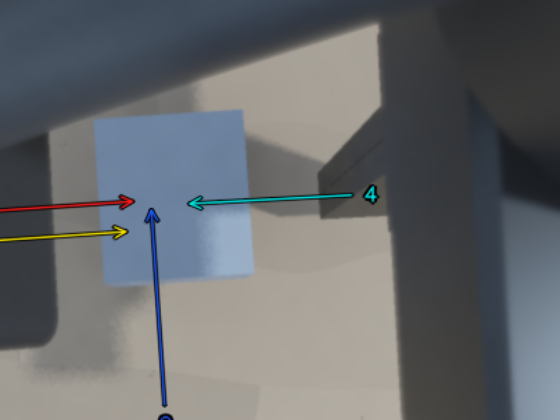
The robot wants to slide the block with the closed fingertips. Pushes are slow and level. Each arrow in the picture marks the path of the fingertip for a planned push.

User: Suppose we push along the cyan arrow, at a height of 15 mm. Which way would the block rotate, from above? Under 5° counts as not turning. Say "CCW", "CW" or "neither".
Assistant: neither
